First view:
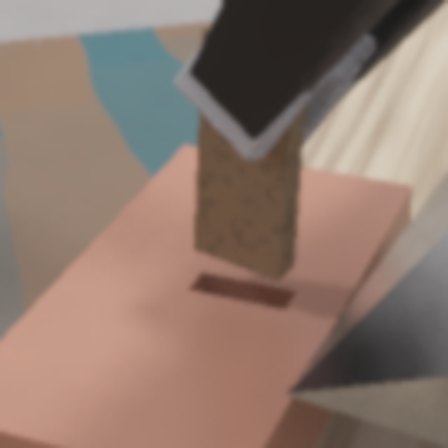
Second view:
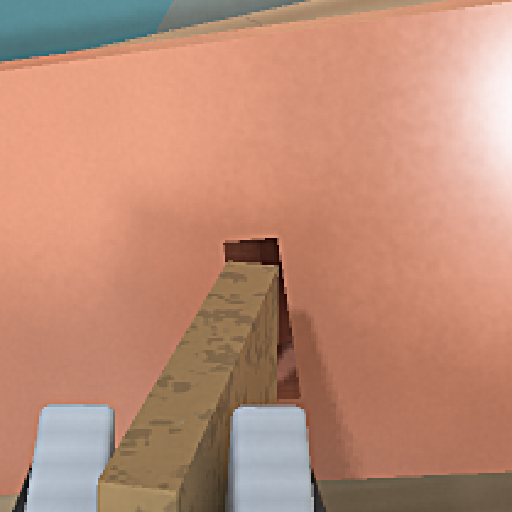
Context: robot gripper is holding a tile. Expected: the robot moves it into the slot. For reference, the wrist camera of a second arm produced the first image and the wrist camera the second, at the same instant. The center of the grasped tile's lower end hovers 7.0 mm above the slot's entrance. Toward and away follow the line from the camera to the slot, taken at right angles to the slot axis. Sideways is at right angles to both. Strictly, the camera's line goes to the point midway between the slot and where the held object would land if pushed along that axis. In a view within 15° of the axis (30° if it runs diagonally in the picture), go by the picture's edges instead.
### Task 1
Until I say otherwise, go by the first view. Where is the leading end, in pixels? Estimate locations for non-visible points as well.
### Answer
(243, 259)
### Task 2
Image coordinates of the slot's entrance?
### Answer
(242, 290)
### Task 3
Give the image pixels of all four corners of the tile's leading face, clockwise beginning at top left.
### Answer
(193, 250), (210, 237), (294, 267), (278, 281)
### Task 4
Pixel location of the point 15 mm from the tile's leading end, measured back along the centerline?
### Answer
(247, 190)
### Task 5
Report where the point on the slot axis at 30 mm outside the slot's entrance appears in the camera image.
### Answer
(243, 151)
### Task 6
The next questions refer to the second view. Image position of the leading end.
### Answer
(252, 342)
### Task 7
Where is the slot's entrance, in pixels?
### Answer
(261, 319)
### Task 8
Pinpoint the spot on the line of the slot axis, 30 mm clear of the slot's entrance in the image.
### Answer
(202, 433)
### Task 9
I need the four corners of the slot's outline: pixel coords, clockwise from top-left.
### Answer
(223, 242), (277, 237), (301, 398), (246, 401)
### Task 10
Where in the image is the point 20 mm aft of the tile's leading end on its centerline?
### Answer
(214, 429)
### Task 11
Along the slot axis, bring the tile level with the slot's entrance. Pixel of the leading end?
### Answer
(263, 320)
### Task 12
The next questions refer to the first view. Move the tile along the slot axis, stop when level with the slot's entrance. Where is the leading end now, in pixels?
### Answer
(243, 290)
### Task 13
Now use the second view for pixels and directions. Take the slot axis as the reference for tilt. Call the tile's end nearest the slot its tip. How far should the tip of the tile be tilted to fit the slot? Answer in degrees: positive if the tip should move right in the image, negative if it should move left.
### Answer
+2°
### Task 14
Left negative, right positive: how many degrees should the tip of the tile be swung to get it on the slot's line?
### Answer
2°
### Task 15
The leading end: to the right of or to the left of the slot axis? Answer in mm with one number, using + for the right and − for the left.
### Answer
0
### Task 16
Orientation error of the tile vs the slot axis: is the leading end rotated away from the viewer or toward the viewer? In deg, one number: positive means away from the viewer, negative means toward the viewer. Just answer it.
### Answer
-2
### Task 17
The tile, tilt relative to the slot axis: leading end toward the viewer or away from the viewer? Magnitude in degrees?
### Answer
toward, 2 degrees
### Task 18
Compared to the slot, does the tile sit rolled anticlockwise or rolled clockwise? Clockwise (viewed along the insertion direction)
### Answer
clockwise
